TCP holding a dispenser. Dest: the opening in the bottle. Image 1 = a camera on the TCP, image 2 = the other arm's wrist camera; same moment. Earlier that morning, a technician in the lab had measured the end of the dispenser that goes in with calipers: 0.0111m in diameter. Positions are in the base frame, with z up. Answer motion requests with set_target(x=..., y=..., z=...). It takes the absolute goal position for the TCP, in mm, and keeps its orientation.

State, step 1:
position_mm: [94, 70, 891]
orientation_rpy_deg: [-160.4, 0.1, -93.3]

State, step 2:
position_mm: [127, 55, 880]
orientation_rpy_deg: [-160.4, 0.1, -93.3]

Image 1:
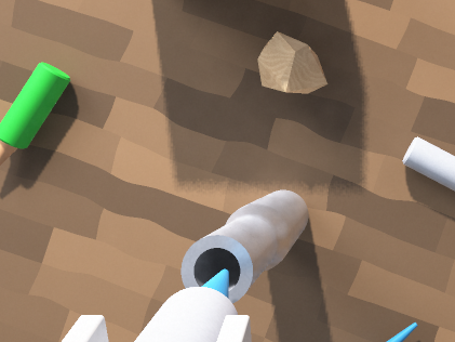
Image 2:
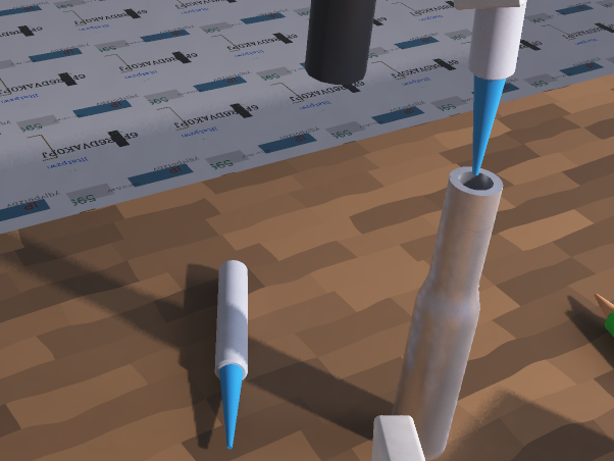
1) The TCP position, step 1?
[94, 70, 891]

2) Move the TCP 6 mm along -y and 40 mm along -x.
set_target(x=87, y=49, z=880)
